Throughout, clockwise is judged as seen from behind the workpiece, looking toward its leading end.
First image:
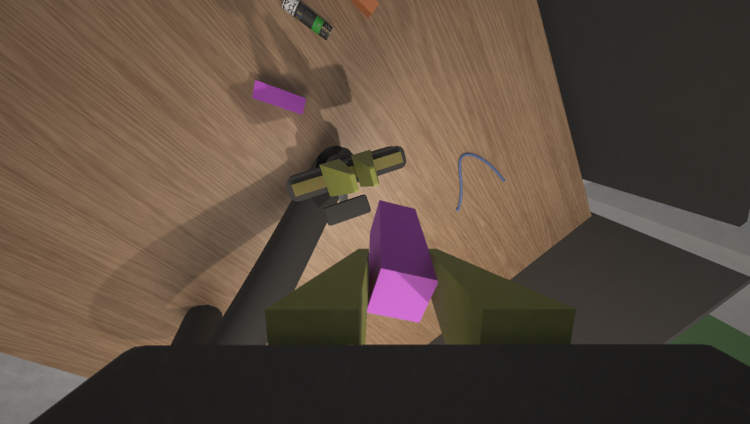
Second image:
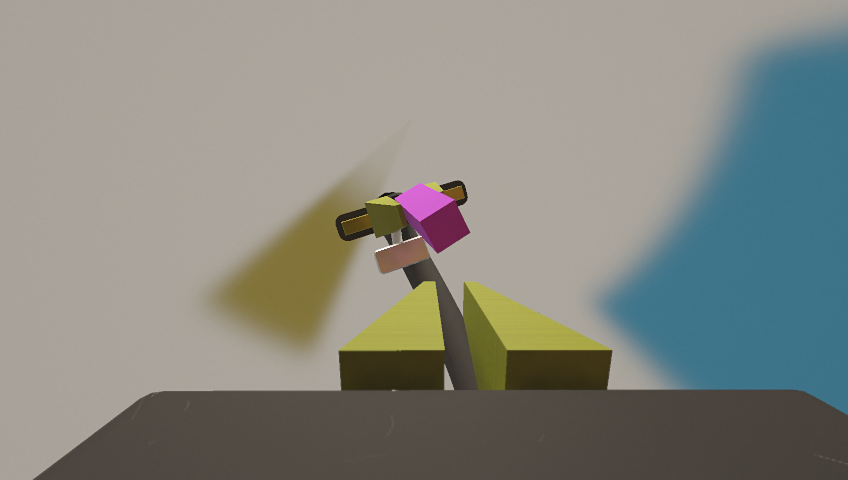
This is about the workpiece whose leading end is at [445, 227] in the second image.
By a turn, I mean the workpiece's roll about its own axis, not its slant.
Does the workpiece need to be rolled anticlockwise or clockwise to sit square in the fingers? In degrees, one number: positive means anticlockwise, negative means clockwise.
15
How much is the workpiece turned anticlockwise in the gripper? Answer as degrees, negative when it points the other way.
-15
